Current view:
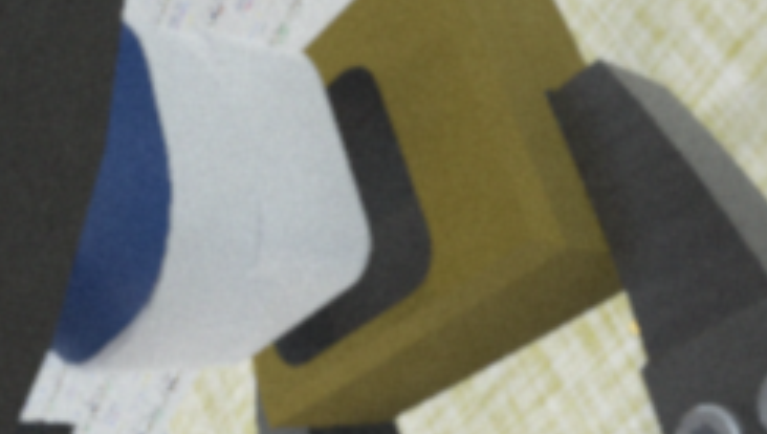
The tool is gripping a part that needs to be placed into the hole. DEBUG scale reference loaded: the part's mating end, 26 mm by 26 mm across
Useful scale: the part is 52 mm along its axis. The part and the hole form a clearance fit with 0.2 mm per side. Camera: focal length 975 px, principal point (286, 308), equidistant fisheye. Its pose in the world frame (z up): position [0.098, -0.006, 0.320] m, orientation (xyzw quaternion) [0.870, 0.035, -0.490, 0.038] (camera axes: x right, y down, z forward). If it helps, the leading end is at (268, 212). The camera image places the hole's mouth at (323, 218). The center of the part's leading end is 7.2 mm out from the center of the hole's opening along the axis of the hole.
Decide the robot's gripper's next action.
It's lined up and straight, so slide it straight in.

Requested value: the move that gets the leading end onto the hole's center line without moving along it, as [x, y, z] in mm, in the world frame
[0.2, 0.0, 0.0]

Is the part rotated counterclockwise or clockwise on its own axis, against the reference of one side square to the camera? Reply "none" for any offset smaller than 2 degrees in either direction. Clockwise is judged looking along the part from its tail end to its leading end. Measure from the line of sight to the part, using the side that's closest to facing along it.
Counterclockwise

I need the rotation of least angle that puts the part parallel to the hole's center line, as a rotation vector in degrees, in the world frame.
[0, 0, 0]

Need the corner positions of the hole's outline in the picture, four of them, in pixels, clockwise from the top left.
(230, 177), (365, 48), (444, 273), (282, 379)

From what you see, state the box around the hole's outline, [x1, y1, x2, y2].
[230, 48, 444, 379]

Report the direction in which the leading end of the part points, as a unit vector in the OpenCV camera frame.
[0.78, 0.03, 0.62]

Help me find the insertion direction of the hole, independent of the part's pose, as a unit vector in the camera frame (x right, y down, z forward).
[0.78, 0.03, 0.62]

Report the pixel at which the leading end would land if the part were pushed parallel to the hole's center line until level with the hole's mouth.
(322, 218)

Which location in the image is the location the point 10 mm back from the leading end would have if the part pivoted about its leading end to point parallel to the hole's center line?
(186, 202)

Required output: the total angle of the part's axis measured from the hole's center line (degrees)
0
